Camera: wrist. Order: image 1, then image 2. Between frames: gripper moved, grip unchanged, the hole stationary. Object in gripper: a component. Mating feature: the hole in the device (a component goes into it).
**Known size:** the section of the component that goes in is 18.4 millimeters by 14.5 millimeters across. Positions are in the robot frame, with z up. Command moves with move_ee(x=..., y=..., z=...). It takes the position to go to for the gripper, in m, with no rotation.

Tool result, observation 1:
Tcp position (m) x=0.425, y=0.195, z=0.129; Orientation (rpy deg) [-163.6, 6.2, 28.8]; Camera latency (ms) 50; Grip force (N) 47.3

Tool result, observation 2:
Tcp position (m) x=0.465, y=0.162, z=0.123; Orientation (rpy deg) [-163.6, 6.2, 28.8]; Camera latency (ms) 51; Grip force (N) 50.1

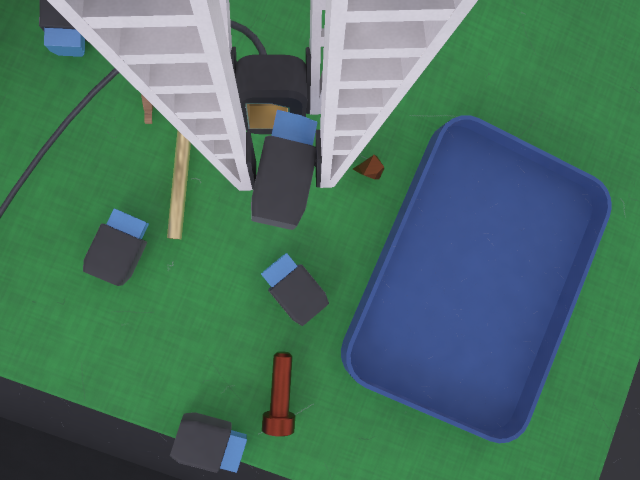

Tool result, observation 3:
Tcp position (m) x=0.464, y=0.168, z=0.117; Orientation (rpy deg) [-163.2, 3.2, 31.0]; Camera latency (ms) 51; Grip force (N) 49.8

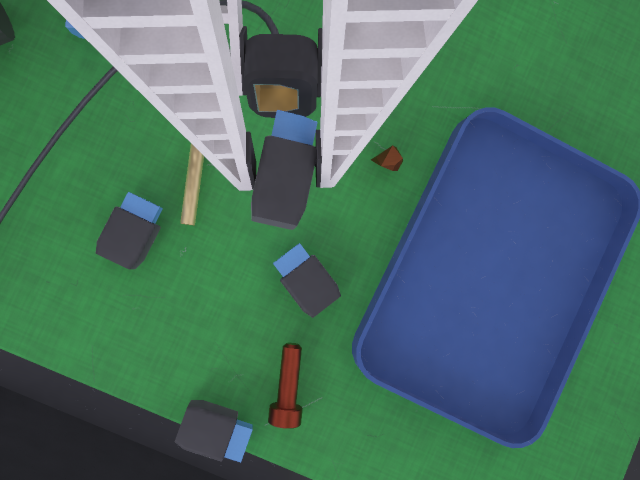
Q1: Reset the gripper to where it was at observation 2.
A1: move_ee(x=0.465, y=0.162, z=0.123)
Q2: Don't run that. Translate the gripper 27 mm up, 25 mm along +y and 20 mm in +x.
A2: move_ee(x=0.484, y=0.193, z=0.144)
